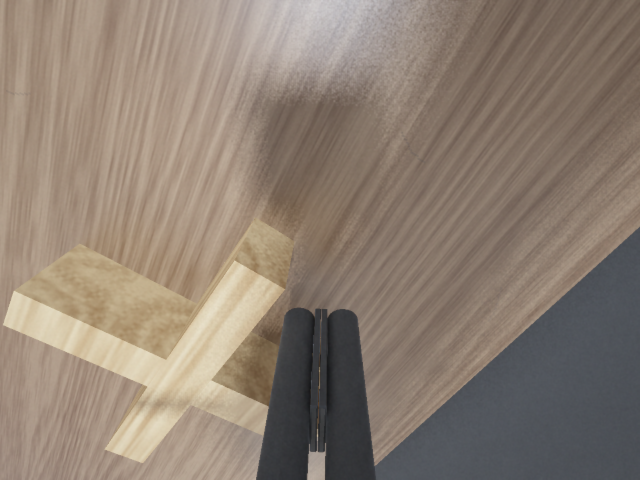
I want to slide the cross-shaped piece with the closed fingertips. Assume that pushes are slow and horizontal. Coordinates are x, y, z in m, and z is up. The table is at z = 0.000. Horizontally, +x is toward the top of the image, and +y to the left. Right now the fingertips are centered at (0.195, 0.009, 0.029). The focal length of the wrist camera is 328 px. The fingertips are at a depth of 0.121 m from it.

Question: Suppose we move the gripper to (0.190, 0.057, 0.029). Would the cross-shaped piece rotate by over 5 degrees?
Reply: Yes

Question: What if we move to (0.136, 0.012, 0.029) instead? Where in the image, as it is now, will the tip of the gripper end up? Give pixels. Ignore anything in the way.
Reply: (313, 427)

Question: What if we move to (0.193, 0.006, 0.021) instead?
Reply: (328, 320)
